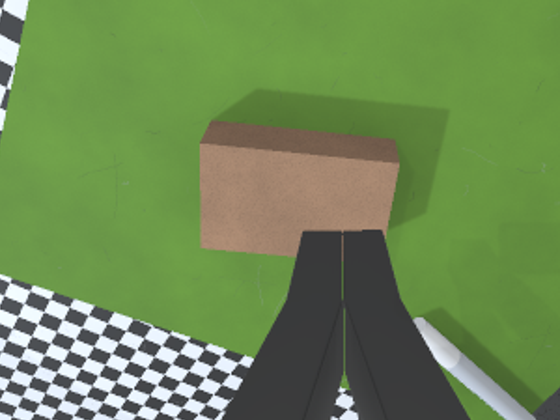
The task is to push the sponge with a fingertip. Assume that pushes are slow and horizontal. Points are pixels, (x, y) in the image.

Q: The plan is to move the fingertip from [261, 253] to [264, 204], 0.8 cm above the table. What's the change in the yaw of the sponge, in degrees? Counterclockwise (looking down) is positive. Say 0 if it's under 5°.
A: -13
